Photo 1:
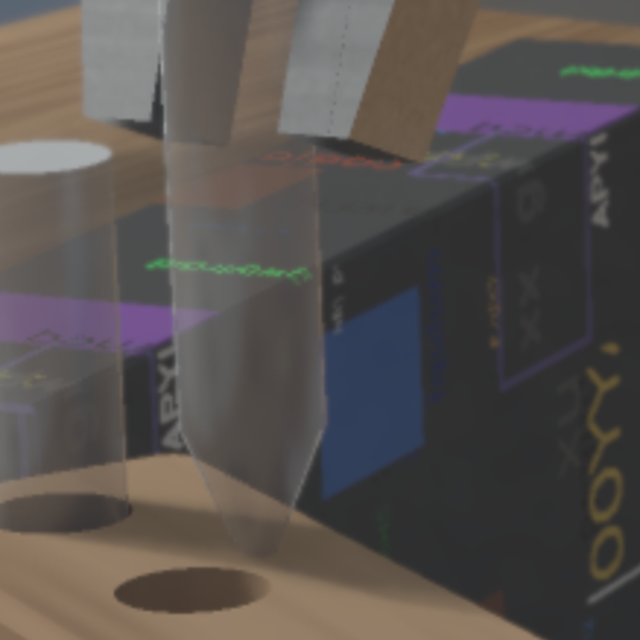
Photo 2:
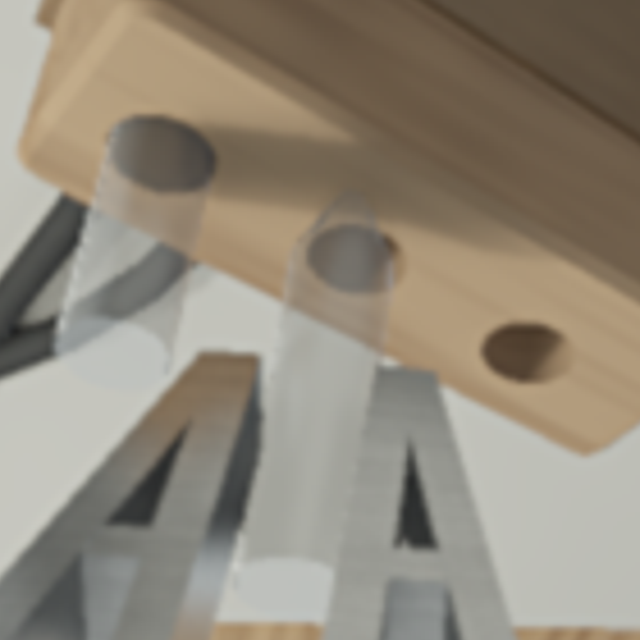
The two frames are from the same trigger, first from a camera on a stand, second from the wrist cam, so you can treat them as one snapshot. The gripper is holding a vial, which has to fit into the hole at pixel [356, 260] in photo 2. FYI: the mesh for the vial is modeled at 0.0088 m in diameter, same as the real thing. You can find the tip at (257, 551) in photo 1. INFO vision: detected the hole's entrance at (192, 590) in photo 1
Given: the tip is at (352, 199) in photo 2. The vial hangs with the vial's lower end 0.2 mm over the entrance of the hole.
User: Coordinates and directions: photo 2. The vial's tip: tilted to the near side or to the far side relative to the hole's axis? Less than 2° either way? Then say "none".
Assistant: none
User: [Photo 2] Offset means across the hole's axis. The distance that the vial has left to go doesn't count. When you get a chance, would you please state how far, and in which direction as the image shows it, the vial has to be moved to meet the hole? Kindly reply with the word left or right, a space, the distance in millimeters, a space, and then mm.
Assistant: right 1 mm
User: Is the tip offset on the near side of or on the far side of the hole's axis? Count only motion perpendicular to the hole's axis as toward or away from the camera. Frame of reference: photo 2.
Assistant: near side
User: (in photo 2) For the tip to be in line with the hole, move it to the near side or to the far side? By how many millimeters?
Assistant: far side, 8 mm
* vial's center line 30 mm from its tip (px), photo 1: (236, 59)
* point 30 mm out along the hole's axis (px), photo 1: (170, 89)
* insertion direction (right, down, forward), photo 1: [0.06, 0.94, 0.33]
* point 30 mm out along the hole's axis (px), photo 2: (318, 529)
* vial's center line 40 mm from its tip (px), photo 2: (294, 580)
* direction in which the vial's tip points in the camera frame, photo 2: [0.01, -0.83, 0.56]
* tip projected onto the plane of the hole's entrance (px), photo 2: (352, 197)
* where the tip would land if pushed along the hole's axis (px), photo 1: (258, 554)
